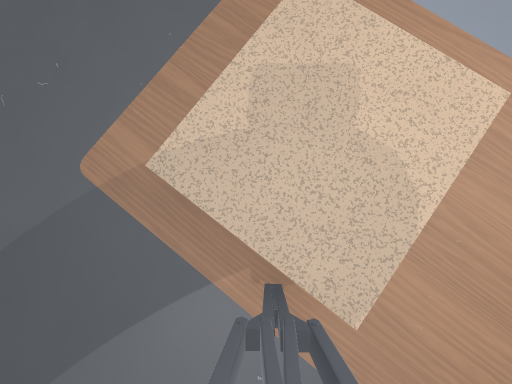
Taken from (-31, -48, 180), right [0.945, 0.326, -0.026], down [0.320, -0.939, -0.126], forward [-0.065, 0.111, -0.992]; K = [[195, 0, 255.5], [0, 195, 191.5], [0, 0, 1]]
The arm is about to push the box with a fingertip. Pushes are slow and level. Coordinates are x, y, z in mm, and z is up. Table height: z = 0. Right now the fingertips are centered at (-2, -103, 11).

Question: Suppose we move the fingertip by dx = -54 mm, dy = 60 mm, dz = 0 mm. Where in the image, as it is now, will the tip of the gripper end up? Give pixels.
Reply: (236, 201)

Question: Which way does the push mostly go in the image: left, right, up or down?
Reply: up

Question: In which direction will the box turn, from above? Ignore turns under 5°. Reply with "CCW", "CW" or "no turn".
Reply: CW

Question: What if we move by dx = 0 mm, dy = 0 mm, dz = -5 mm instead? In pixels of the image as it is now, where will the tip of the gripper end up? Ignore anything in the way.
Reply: (272, 289)

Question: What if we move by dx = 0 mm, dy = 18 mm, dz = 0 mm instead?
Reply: (279, 270)
